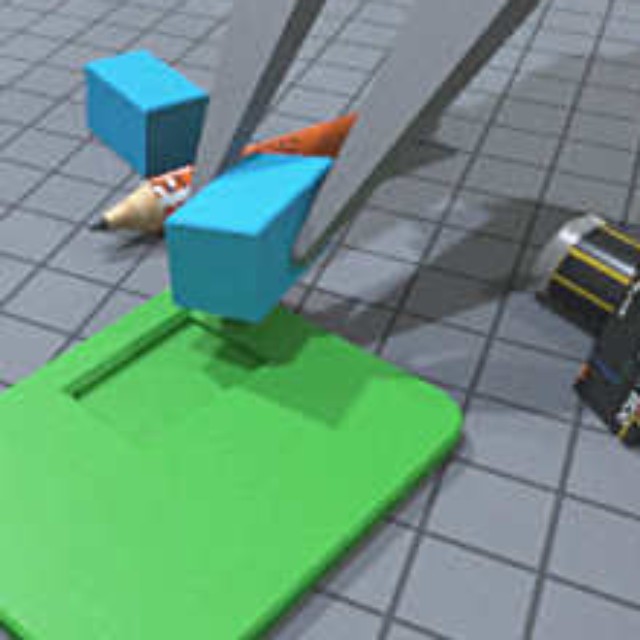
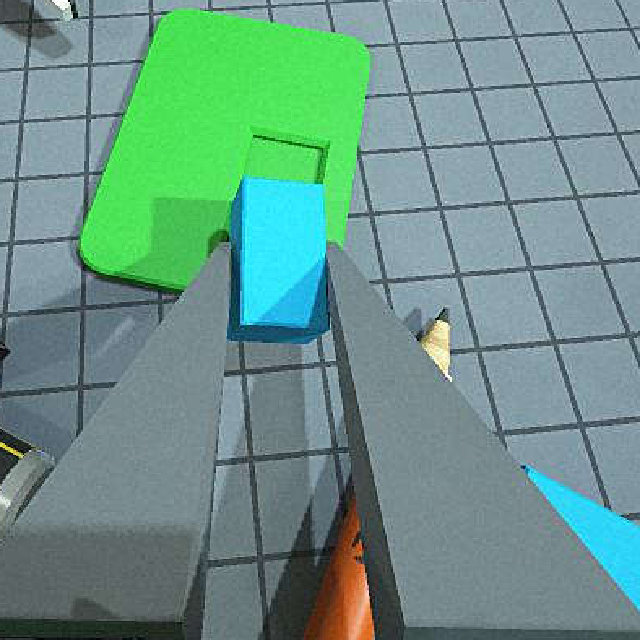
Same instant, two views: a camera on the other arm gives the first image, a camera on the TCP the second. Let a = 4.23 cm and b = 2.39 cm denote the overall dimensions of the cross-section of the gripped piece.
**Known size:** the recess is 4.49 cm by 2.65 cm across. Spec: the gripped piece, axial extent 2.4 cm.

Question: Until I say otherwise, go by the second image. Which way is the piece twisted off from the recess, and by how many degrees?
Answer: Counterclockwise, 11°

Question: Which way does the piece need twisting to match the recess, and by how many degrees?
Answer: Clockwise, 11°

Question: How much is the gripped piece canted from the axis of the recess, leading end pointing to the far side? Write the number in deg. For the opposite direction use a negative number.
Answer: 0

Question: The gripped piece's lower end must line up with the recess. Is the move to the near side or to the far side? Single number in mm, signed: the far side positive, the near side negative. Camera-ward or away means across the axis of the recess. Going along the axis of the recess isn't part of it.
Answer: 34.0

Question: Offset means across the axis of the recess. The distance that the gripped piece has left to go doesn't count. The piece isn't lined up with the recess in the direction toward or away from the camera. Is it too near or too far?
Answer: Too near

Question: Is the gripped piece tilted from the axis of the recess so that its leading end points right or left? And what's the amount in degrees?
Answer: 10° left
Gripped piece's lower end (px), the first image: [254, 276]
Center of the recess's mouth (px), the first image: [171, 371]
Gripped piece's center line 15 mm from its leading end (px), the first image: [252, 221]
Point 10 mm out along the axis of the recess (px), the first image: [173, 339]
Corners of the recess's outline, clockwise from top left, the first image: [69, 389], [191, 309], [269, 353], [148, 443]
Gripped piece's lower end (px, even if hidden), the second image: [266, 273]
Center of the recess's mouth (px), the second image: [277, 191]
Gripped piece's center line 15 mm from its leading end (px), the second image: [278, 258]
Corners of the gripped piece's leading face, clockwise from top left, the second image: [232, 210], [300, 216], [303, 342], [228, 338]
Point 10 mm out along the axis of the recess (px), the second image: [279, 177]
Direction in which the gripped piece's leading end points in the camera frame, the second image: [-0.19, 0.40, 0.90]
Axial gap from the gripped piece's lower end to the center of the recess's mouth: 9.8 mm
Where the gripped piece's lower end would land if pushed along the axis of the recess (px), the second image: [265, 283]
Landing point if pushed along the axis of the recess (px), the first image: [249, 307]
